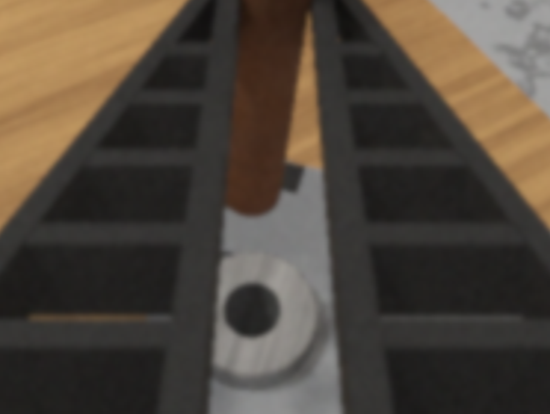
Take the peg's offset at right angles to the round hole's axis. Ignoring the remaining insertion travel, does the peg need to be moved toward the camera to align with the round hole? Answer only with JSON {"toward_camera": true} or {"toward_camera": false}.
{"toward_camera": true}
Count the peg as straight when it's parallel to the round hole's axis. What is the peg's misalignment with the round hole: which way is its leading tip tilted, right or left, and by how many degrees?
Left, 6 degrees
